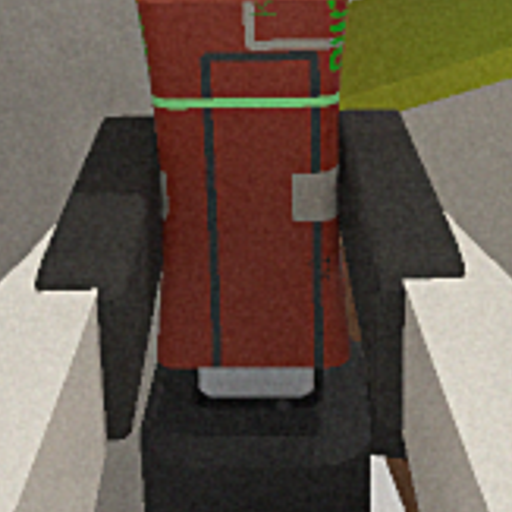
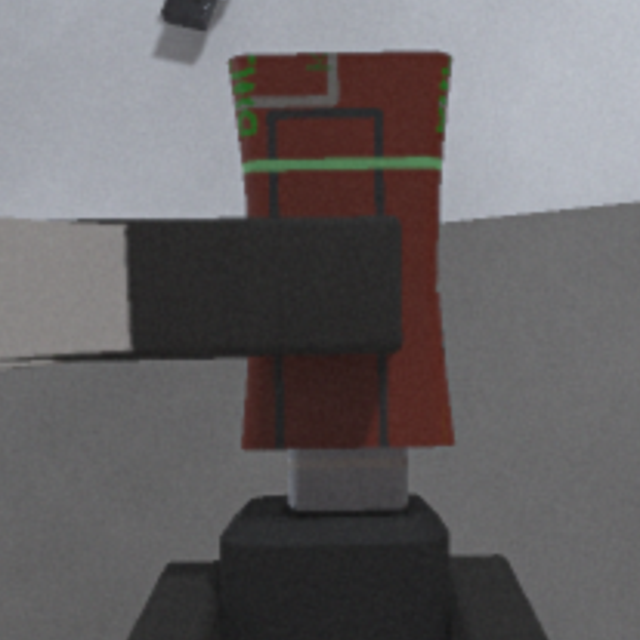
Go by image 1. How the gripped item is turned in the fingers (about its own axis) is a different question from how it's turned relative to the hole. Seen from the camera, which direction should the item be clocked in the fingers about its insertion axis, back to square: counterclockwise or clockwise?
counterclockwise

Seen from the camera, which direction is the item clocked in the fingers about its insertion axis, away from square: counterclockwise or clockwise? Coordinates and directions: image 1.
clockwise

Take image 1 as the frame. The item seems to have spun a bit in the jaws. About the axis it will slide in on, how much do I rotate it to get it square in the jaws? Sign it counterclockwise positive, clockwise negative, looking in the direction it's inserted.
3°
